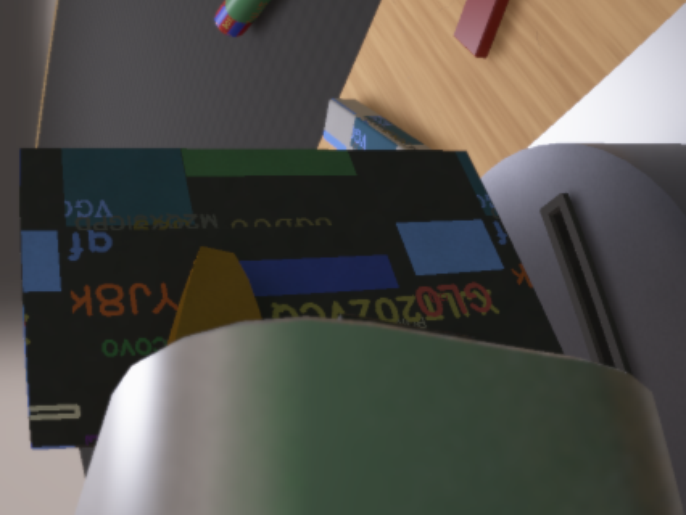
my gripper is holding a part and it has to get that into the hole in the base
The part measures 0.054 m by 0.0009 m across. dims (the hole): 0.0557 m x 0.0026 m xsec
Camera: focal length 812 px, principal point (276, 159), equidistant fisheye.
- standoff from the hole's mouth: 23 mm
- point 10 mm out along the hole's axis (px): (563, 342)
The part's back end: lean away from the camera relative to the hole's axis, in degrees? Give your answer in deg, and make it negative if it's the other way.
6
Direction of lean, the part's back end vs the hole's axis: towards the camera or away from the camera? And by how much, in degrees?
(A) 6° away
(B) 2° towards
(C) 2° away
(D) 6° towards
A
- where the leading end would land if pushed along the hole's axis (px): (602, 249)
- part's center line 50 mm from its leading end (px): (254, 273)
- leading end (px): (518, 258)
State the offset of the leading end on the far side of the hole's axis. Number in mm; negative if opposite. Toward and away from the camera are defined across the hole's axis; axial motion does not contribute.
-5
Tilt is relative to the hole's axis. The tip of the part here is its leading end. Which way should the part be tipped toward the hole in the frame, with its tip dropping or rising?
rising
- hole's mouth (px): (597, 335)
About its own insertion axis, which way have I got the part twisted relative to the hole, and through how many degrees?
Counterclockwise, through 14 degrees.
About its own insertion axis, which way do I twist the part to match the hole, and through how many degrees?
Clockwise, through 14 degrees.
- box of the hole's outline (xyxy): [550, 209, 643, 467]
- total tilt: 6°
